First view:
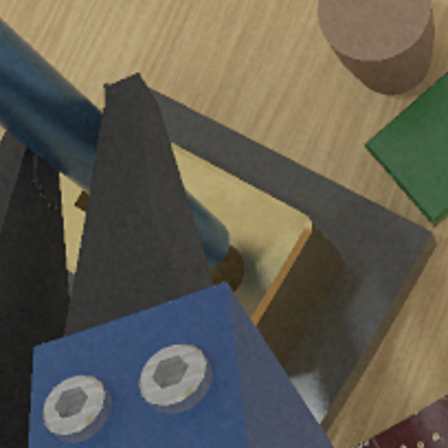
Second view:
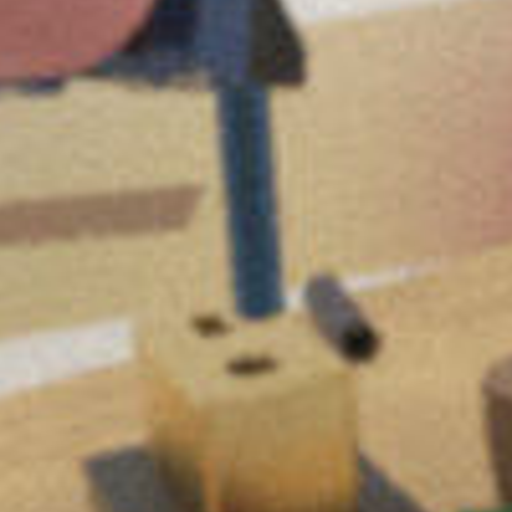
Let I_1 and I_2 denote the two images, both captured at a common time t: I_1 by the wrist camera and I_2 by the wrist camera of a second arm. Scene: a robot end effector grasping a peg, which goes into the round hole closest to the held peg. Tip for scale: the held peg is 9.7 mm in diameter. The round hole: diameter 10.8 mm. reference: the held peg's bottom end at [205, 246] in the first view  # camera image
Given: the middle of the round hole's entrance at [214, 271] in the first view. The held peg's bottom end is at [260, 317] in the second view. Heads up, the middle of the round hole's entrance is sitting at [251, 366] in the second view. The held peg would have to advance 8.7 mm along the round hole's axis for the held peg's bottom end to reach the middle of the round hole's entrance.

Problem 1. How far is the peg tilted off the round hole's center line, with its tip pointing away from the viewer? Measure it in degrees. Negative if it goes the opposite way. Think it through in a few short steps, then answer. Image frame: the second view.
If it were straight, the peg would be seen about 70° from end-on
It's seen about 78° from end-on
Its back end leans 78 - 70 = 8° away from the viewer, so its tip points toward the viewer
Answer: -8

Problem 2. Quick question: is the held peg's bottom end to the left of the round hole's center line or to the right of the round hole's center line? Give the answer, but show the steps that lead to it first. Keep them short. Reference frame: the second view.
Tip at [260, 317], round hole at [251, 366]
Gap along the axis ≈ 8.7 mm
Pushed straight in, it lands at [264, 362]
Its miss has a component of 13.3 px to the right
Scale that way ≈ 5.4 px/mm
Offset = 13.3 / 5.4 = 2.5 mm
Answer: right

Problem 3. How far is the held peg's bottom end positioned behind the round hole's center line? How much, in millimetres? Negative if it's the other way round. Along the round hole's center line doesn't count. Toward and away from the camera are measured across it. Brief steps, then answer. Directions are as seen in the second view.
The second view: tip at [260, 317], round hole at [251, 366]
The first view: tip at [205, 246], round hole at [214, 271]
Let g be the gap along the axis, d the offset away from the second view's camera, and s the offset to the right in the second view
s ≈ 2.5 mm
In the second view it looks 8.5 mm out along the axis: 0.93 g + 0.37 d = 8.5
In the first view it looks 3.5 mm out along the axis: 0.36 g + 0.9 d - 0.26 s = 3.5
Solving: g = 8.7 mm, d = 1.1 mm
Answer: 1.1
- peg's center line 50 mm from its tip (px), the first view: [54, 119]
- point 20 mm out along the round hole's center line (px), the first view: [176, 247]
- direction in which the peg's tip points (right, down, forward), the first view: [0.48, 0.46, 0.75]
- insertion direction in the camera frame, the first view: [0.42, 0.37, 0.83]
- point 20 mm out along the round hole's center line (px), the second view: [240, 260]
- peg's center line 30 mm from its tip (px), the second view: [246, 144]
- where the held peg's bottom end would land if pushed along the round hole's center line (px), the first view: [221, 256]
